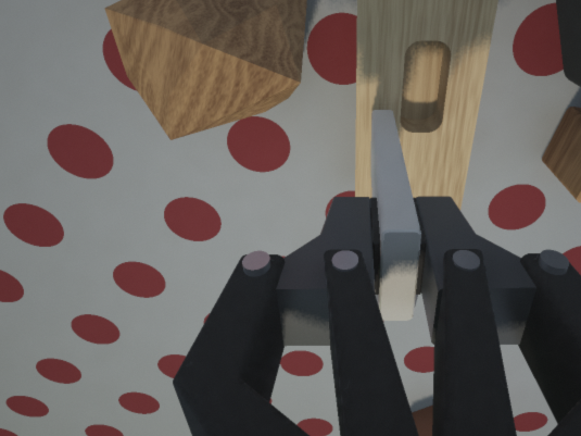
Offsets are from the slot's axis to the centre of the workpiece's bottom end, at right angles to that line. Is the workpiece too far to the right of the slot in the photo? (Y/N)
N
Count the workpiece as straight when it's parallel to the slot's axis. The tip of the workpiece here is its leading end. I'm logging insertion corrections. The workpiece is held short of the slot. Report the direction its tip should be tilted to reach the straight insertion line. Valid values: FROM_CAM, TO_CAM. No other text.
TO_CAM
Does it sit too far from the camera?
Yes.
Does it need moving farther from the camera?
No.
